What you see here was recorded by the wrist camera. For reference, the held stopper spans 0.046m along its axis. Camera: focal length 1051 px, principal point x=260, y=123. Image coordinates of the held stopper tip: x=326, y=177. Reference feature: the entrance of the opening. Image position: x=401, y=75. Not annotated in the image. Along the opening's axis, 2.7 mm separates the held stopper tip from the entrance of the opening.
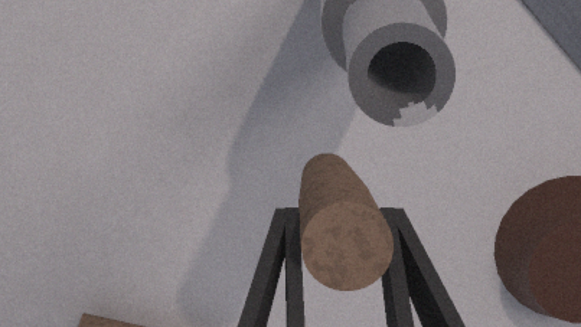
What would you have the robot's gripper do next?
Tilt the held stopper's back end 4° left and 5° away from the camera, pivoting on its tip. Move the held stopper 15.6 mm right and 15.9 mm toward the camera. Then slide it straight in.
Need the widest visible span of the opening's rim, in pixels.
69 px
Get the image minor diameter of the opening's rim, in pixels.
66 px
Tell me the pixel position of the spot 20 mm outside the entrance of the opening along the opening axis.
x=410, y=102
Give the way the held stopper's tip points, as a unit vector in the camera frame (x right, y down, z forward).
[0.00, -0.15, 0.99]
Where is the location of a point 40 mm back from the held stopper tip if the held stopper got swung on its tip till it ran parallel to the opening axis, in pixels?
x=327, y=263
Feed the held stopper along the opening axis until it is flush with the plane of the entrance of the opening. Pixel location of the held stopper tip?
x=326, y=173
